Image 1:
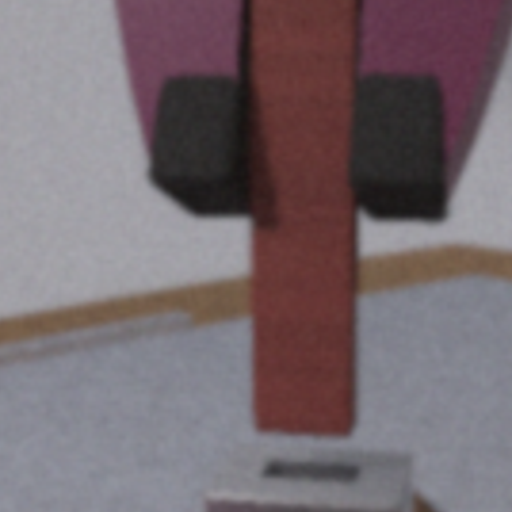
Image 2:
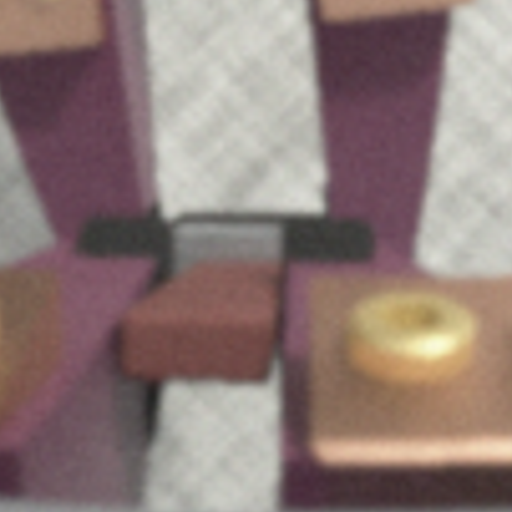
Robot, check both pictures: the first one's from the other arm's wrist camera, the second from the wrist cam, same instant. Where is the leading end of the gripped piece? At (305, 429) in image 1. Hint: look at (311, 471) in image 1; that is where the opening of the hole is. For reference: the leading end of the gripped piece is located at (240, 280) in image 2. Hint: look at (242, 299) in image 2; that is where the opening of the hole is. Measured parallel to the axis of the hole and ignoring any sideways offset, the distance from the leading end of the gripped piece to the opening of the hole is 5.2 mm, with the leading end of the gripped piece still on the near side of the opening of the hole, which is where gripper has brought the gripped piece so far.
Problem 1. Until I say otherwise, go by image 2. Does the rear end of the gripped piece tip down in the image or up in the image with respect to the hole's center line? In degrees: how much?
0°

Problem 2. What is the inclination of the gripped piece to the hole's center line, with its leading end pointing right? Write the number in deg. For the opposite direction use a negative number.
0
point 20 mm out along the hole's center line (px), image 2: (232, 320)

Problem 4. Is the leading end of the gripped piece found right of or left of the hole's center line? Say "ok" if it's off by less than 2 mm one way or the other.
ok
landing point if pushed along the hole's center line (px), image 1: (306, 481)
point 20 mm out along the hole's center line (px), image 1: (310, 267)
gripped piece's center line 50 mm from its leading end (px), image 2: (201, 340)
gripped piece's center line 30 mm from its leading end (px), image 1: (306, 99)
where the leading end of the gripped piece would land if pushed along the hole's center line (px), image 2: (242, 276)
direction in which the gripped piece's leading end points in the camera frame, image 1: [-0.02, 0.96, 0.27]

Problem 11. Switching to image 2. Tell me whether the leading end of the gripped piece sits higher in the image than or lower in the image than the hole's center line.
higher

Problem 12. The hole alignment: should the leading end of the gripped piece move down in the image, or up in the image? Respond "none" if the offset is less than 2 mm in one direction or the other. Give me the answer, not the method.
down
